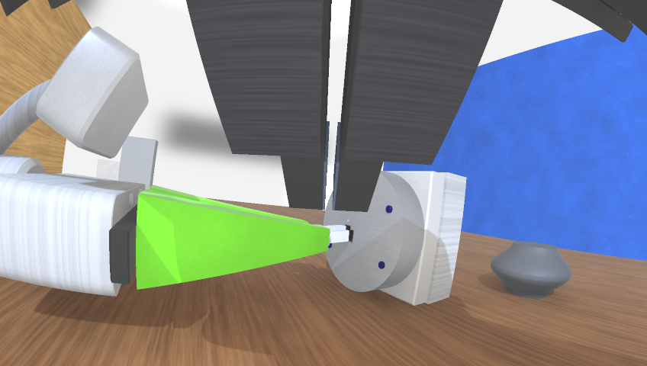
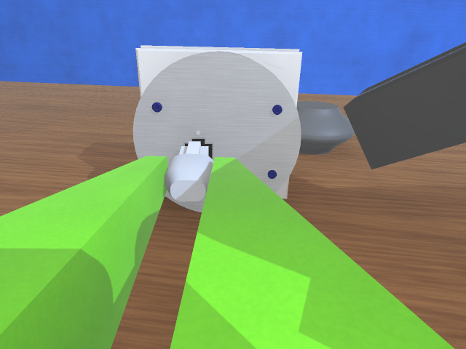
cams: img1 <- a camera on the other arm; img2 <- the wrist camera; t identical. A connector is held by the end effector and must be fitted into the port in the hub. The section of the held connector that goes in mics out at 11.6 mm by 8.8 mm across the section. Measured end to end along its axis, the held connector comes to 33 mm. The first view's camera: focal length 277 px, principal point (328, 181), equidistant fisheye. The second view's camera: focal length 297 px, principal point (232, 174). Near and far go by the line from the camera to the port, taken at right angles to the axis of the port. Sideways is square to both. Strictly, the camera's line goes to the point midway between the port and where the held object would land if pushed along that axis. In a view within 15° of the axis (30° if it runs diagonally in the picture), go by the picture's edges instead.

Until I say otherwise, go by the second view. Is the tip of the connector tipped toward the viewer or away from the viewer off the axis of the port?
toward
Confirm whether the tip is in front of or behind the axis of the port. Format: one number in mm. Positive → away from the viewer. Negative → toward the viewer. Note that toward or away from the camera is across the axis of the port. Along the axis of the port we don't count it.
0.4
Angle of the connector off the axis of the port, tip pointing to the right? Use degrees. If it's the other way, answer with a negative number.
-3
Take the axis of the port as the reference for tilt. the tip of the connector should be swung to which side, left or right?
right
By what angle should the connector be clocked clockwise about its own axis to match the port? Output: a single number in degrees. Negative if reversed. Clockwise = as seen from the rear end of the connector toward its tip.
0
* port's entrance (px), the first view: (347, 234)
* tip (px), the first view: (343, 234)
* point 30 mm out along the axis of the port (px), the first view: (303, 233)
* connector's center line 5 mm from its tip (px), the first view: (336, 234)
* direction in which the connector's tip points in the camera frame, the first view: [0.82, 0.05, 0.57]
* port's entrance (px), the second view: (198, 151)
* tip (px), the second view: (195, 152)
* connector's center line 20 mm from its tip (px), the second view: (191, 173)
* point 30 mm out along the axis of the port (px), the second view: (189, 178)
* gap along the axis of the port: 2.0 mm
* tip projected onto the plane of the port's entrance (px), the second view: (195, 151)
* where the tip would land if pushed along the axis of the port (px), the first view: (345, 234)
